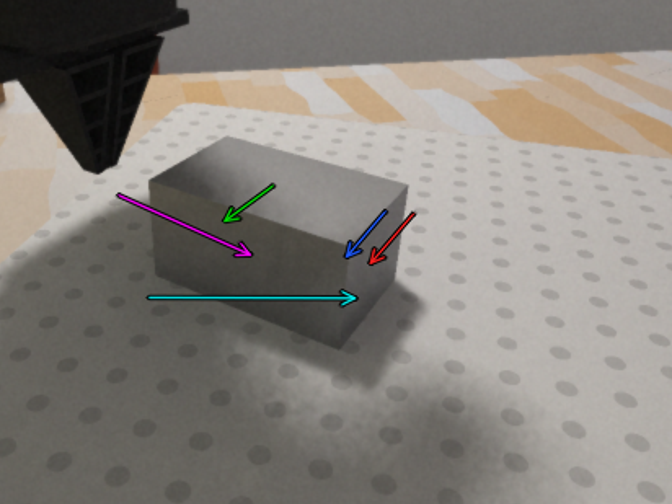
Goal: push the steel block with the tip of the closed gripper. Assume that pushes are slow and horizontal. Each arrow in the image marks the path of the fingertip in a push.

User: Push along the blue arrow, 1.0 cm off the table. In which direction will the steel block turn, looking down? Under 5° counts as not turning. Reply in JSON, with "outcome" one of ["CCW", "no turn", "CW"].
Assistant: {"outcome": "CW"}
